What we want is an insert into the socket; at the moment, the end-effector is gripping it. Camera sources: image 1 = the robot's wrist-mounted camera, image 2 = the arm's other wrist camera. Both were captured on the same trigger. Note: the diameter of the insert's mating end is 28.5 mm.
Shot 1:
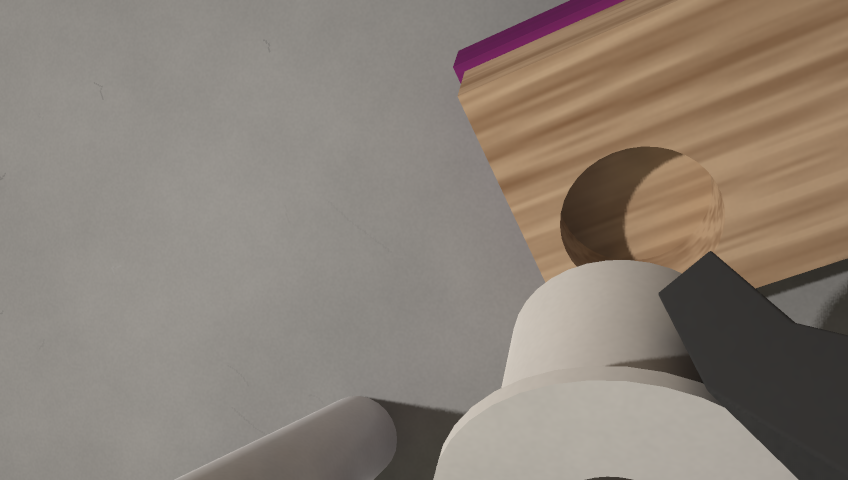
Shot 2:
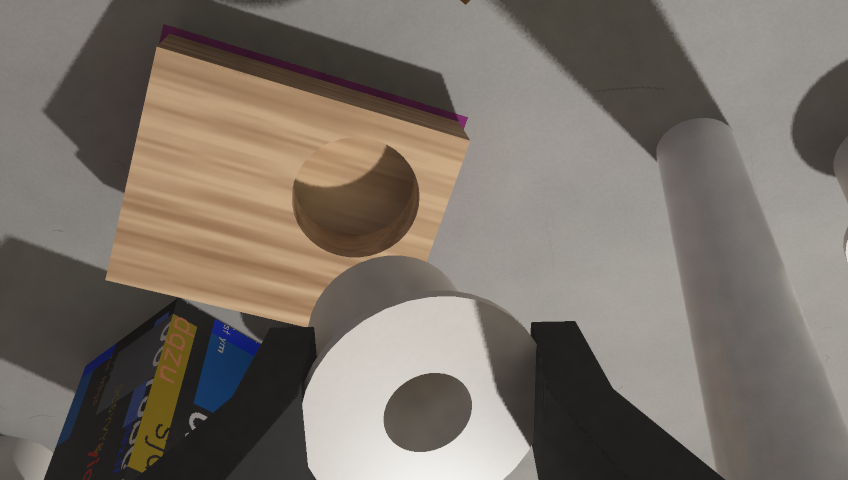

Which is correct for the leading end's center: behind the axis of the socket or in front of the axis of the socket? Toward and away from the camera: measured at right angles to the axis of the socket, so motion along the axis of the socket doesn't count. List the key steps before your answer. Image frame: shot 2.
Shot 2: leading end at [387, 329], socket at [356, 199]
Shot 1: leading end at [623, 352], socket at [641, 222]
Let g be the gap along the axis, d the offset away from shot 2's camera, and s the offset to the right in shot 2
s ≈ 2.5 mm
In shot 2 it looks 23.6 mm out along the axis: 0.34 g + 0.94 d - 0.02 s = 23.6
In shot 1 it looks 15.6 mm out along the axis: 0.43 g - 0.77 d + 0.47 s = 15.6
Solving: g = 47.7 mm, d = 7.9 mm
Final answer: Behind

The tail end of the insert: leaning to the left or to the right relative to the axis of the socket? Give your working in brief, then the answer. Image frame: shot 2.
Leading end at [387, 329]
20 mm back along its center line: [415, 387]
If it were straight, that would be at [397, 390]
The difference has a component of 19.1 px to the right
At about 6.39 px/mm, that's 19.1 / 6.39 = 3.0 mm
Its tail end leans asin(3.0 / 20) = 9° that way, so its leading end points to the left
Final answer: Right

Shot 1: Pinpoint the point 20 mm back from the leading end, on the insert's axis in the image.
[618, 470]

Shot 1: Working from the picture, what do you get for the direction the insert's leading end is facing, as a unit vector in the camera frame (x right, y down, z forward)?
[0.22, -0.53, 0.82]

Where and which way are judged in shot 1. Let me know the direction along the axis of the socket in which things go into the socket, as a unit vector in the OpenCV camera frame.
[0.12, -0.44, 0.89]

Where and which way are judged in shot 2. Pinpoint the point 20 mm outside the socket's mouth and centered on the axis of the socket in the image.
[360, 232]

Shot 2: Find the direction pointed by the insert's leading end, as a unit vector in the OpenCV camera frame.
[-0.26, -0.36, 0.89]

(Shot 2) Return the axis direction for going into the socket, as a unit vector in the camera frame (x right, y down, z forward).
[-0.12, -0.39, 0.92]

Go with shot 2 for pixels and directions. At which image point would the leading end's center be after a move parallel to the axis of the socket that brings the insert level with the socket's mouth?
[371, 230]

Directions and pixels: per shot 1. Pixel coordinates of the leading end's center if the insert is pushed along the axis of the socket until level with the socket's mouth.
[598, 204]

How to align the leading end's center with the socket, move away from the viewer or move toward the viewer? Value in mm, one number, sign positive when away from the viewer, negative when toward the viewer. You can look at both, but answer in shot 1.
5.2

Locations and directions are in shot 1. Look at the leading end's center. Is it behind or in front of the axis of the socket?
In front
